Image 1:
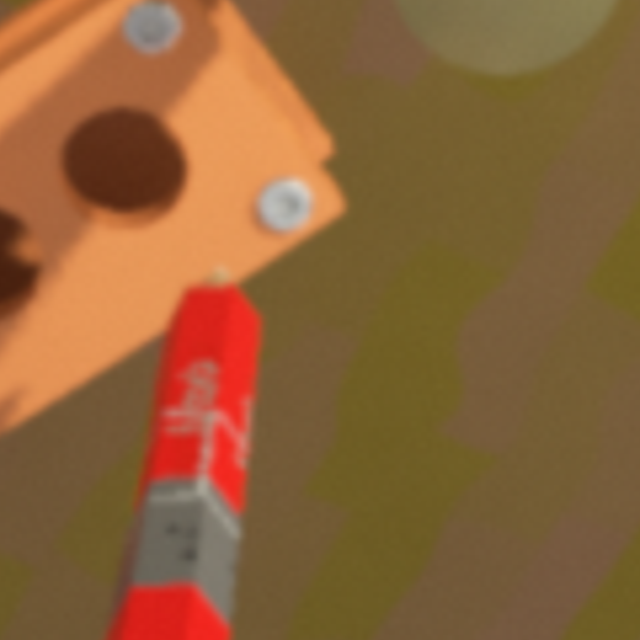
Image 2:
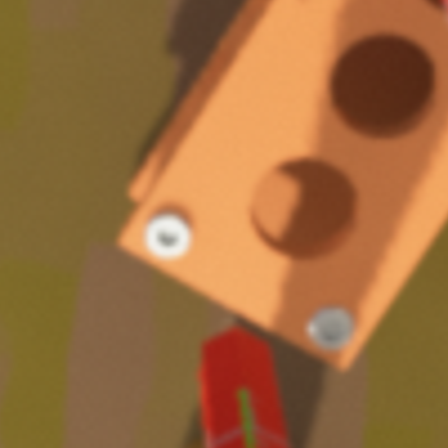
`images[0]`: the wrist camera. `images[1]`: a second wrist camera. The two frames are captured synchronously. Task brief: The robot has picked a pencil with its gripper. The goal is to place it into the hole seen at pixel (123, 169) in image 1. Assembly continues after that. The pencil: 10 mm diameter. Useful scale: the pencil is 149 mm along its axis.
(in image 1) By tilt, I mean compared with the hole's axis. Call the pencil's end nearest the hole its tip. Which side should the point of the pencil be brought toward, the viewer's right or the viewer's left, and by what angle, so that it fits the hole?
The viewer's left, 4°
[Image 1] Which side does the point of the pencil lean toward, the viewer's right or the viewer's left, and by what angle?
The viewer's right, 4°
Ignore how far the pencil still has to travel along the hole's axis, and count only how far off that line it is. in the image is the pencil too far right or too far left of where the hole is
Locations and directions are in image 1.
too far right
